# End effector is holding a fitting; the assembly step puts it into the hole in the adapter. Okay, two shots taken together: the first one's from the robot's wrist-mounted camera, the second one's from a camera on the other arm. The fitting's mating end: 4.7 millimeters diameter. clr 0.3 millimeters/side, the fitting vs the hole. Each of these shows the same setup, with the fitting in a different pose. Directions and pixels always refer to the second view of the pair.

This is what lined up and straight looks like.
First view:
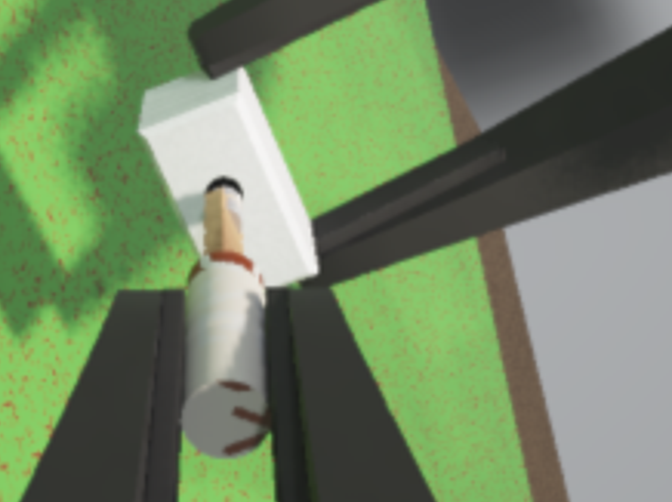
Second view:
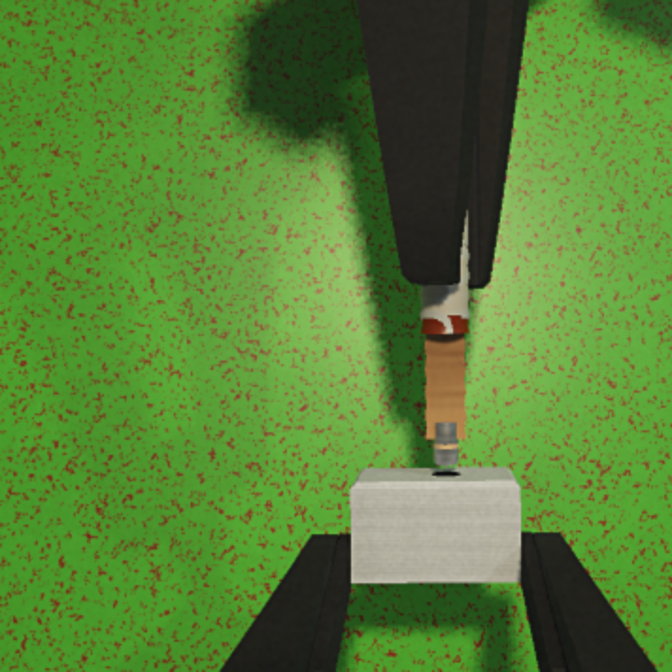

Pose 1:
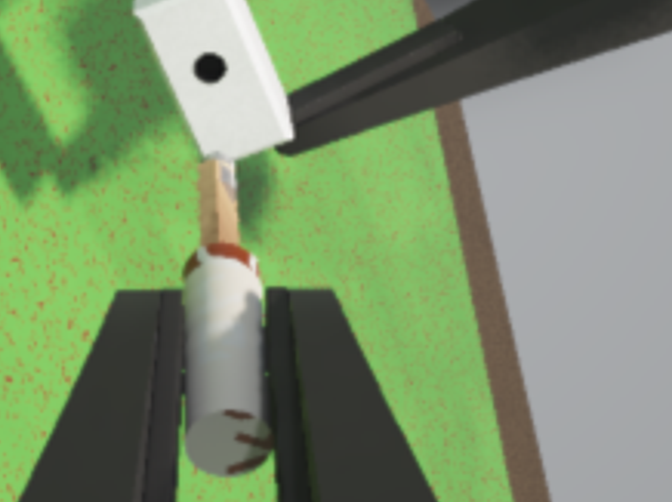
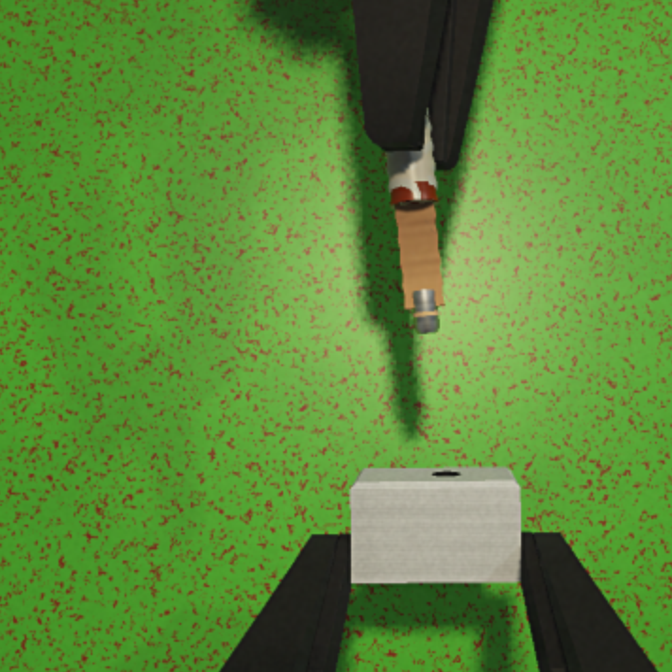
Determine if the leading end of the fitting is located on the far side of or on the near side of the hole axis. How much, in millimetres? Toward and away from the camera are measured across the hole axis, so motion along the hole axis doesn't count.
far side, 0.8 mm

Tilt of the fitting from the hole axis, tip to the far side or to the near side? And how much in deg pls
near side, 2°

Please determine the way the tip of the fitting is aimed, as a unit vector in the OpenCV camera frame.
[0.10, 0.99, -0.03]

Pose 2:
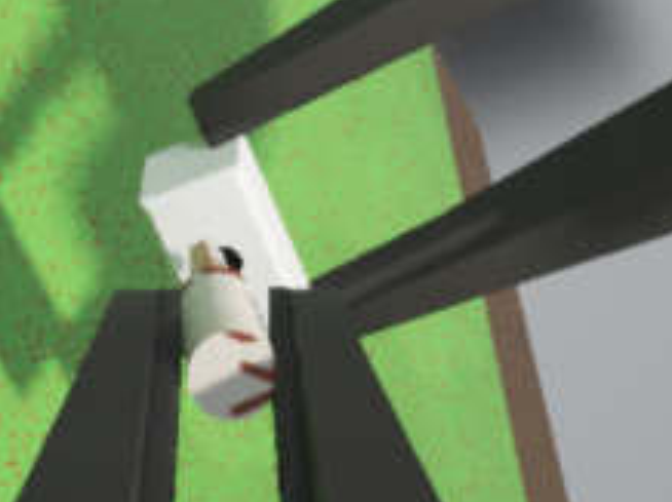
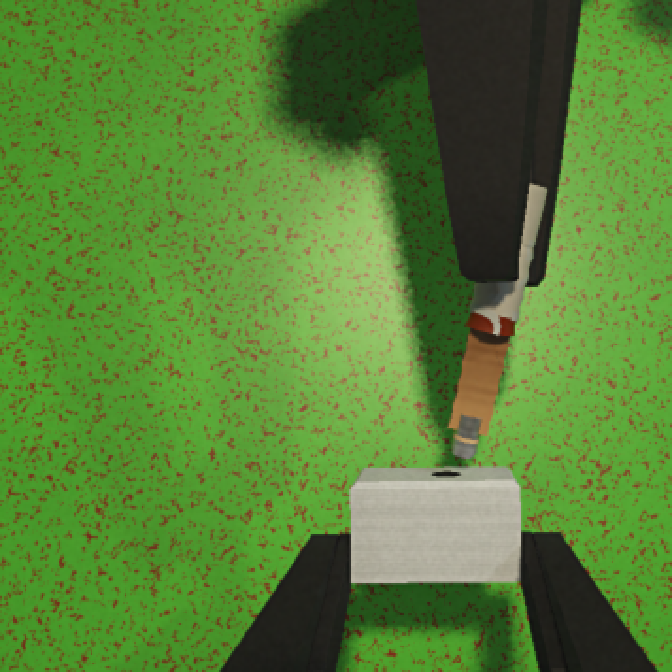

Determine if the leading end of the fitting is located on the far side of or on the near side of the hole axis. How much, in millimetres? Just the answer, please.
far side, 1.5 mm

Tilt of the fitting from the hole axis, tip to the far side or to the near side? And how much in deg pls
far side, 9°

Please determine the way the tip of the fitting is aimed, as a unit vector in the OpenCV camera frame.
[-0.20, 0.97, 0.16]

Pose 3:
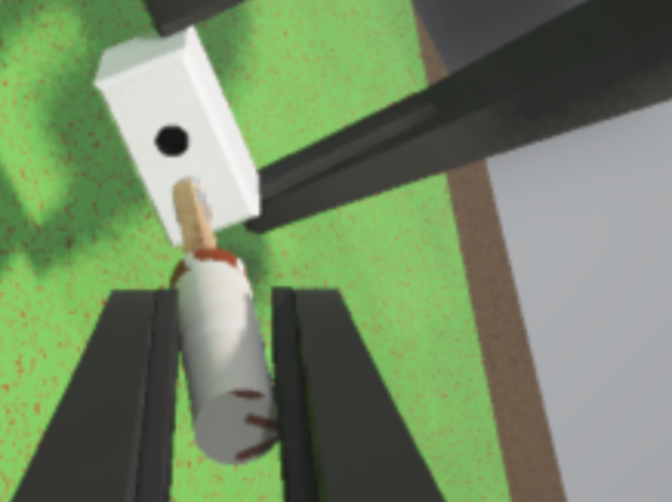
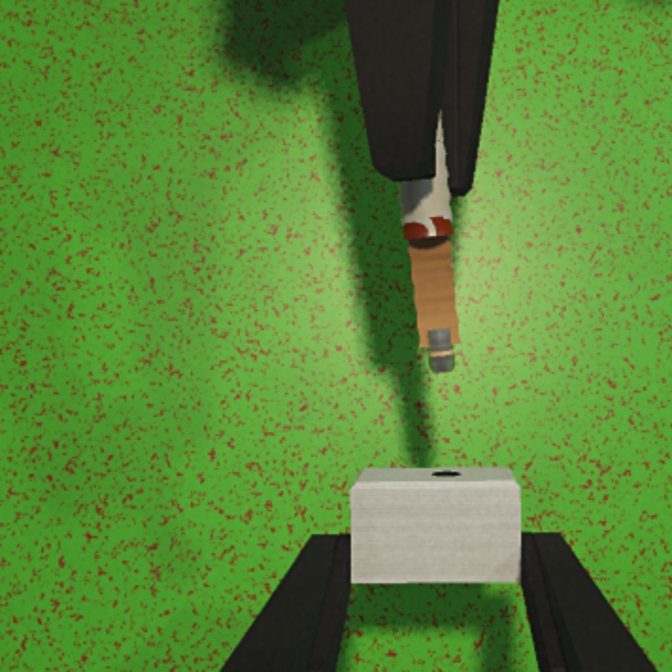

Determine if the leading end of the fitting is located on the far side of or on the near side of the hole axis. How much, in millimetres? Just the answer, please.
near side, 2.9 mm

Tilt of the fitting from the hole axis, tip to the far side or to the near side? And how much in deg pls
far side, 5°

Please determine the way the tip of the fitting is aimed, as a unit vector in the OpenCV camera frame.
[0.11, 0.99, 0.10]

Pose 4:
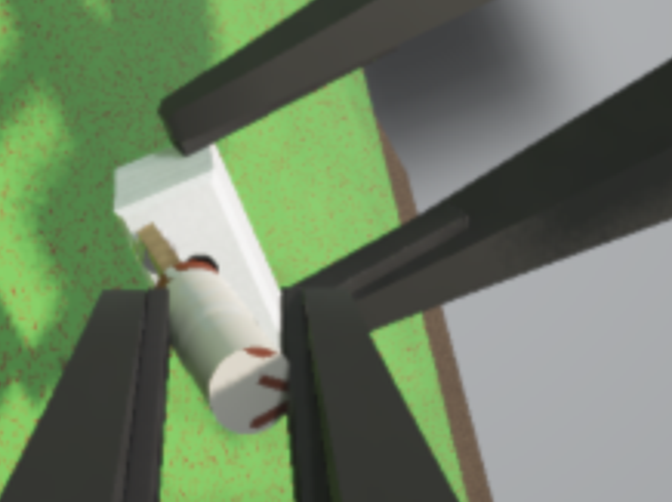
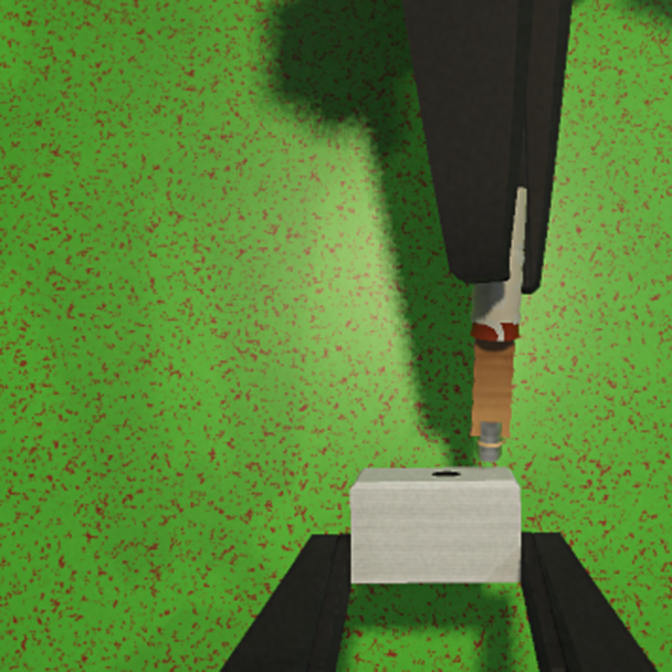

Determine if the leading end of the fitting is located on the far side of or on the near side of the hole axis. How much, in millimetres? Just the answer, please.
far side, 4.7 mm

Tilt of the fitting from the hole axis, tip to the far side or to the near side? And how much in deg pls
far side, 13°

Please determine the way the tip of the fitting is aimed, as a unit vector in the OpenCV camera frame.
[-0.03, 0.97, 0.23]
